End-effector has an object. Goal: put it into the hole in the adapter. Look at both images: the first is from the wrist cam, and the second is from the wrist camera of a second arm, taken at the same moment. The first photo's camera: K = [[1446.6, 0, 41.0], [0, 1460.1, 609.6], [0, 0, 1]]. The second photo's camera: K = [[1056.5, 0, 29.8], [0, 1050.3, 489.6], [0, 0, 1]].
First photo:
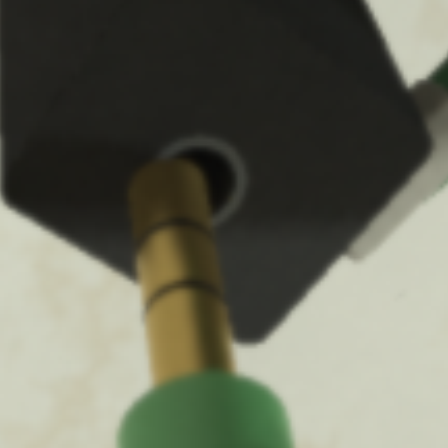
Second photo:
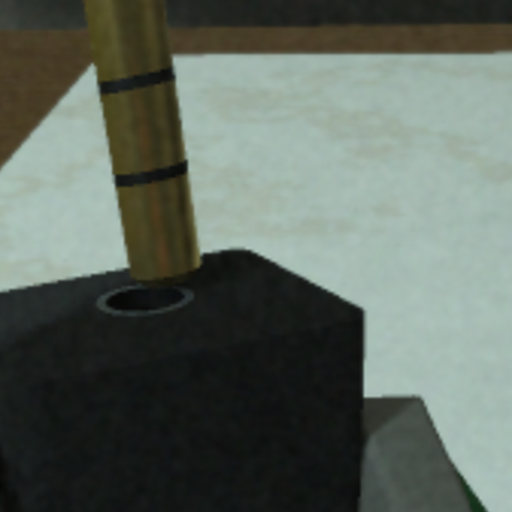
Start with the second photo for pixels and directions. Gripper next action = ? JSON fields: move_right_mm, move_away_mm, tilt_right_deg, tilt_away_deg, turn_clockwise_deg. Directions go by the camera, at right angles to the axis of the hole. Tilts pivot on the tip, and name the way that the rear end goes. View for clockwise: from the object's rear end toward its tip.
{"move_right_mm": -2.1, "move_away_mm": -1.8, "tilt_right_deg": 5, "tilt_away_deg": -4, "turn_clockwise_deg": 0}
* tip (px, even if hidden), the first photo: [165, 184]
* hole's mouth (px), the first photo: [195, 184]
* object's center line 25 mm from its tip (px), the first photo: [195, 388]
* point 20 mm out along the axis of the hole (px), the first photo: [224, 316]
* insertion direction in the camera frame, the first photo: [-0.03, -0.70, 0.72]
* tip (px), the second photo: [167, 280]
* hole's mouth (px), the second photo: [144, 299]
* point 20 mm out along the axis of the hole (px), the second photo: [127, 58]
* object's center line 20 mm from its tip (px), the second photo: [130, 41]
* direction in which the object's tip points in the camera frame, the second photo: [0.20, 0.90, 0.38]
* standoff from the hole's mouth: 1.1 mm
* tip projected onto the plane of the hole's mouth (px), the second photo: [167, 291]
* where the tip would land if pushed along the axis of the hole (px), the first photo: [164, 178]
